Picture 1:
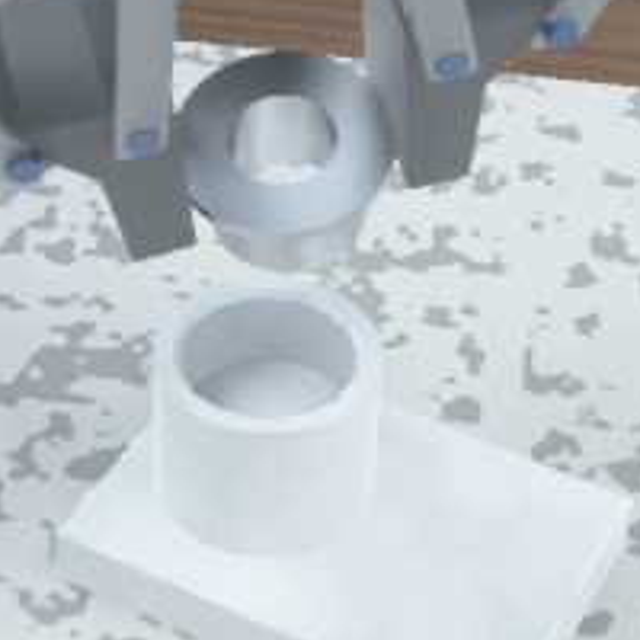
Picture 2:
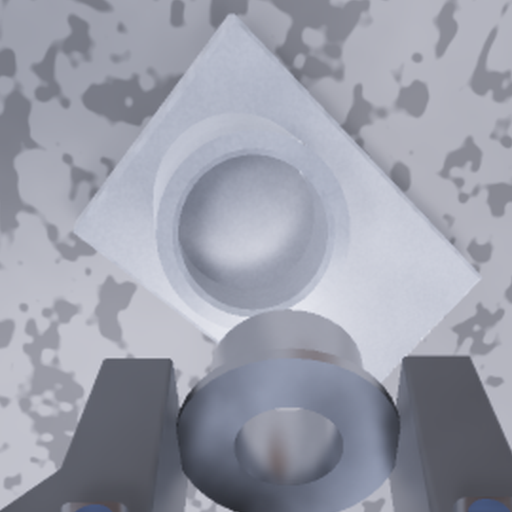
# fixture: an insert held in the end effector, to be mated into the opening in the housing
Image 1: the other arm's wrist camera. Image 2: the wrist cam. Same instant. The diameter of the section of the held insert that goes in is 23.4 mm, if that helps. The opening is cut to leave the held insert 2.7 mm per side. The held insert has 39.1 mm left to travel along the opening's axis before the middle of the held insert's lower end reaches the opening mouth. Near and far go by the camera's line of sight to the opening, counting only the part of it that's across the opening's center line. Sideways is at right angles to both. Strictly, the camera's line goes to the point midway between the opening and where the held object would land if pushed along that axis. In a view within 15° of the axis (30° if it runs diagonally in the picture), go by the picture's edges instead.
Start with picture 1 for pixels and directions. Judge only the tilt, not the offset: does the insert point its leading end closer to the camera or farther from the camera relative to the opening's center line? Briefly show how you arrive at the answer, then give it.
Leading end at [289, 204]
10 mm back along its center line: [285, 165]
If it were straight, that would be at [291, 150]
The difference has a component of 12.6 px closer to the camera
At about 4.25 px/mm, that's 12.6 / 4.25 = 3.0 mm
Its tail end leans asin(3.0 / 10) = 17° that way, so its leading end points farther from the camera
So: Farther
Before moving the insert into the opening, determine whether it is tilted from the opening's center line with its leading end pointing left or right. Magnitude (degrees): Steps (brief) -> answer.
Leading end at [289, 204]
10 mm back along its center line: [285, 165]
If it were straight, that would be at [291, 150]
The difference has a component of 5.2 px left
At about 7.0 px/mm, that's 5.2 / 7.0 = 0.7 mm
Its tail end leans asin(0.7 / 10) = 4° that way, so its leading end points right
So: Right, 4 degrees
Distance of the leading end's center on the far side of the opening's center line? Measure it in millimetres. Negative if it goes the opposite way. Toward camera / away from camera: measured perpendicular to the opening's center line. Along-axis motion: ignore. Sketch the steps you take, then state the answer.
Picture 1: leading end at [289, 204], opening at [268, 351]
Picture 2: leading end at [287, 373], opening at [255, 237]
Let g be the gap along the axis, d the offset away from picture 1's camera, and s the offset to the right in picture 1
s ≈ 2.3 mm
In picture 1 it looks 21.4 mm out along the axis: 0.73 g + 0.68 d = 21.4
In picture 2 it looks 19.7 mm out along the axis: 0.27 g - 0.72 d + 0.64 s = 19.7
Solving: g = 39.2 mm, d = -10.6 mm
So: -10.6
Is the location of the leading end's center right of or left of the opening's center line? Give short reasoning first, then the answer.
Leading end at [289, 204], opening at [268, 351]
Gap along the axis ≈ 39.1 mm
Pushed straight in, it lands at [281, 398]
Its miss has a component of 14.6 px right
Scale that way ≈ 6.26 px/mm
Offset = 14.6 / 6.26 = 2.3 mm
So: Right
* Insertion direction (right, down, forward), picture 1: [-0.07, 0.79, 0.61]
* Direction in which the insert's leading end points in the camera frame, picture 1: [0.00, 0.57, 0.82]
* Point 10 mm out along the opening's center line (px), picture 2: [262, 251]
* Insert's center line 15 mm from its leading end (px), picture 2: [288, 441]
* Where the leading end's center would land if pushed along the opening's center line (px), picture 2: [254, 295]
